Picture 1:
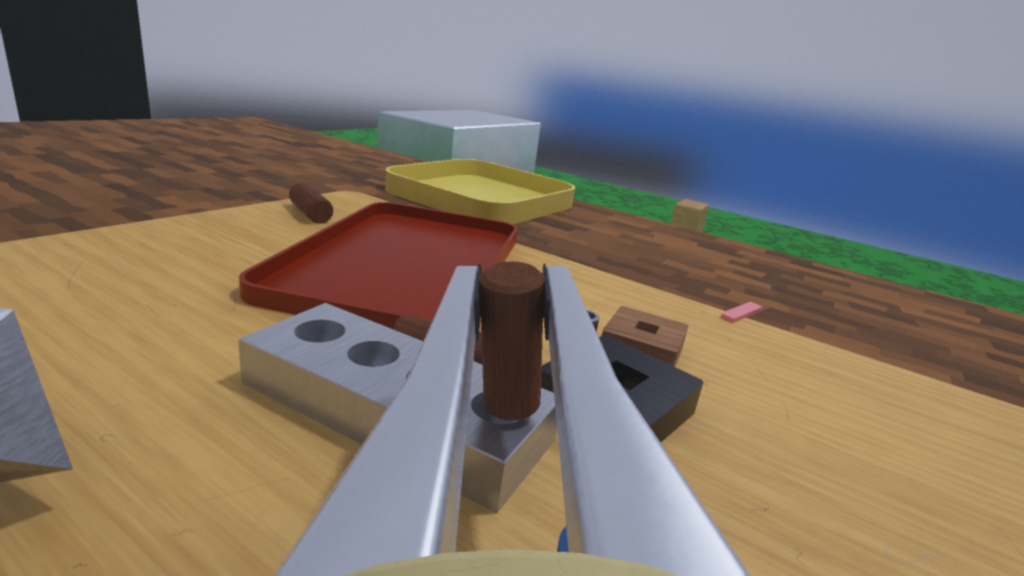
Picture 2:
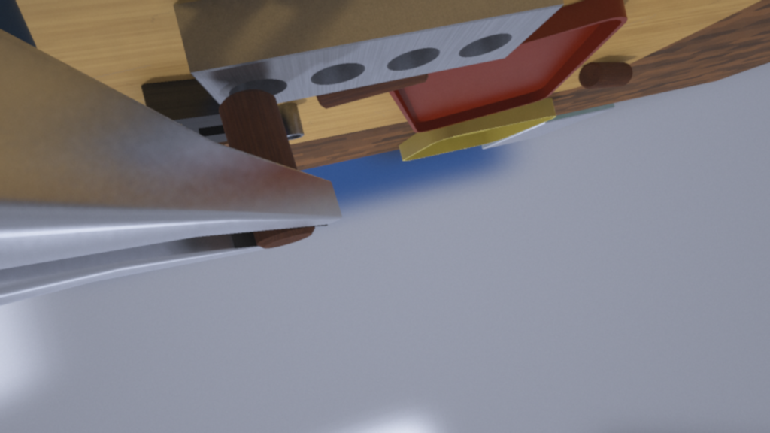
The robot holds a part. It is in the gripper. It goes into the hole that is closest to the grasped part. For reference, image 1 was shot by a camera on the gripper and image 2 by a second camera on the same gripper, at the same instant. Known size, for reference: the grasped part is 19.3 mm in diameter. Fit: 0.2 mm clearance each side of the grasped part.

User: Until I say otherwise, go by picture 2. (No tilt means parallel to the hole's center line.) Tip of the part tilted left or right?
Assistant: Left

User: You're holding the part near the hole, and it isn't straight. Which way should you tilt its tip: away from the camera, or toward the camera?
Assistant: toward

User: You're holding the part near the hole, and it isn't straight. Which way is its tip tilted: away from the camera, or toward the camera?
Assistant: away

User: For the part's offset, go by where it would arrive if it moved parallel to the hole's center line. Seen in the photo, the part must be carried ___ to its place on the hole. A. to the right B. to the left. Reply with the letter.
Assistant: A

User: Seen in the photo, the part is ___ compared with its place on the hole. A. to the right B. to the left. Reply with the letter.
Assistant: B
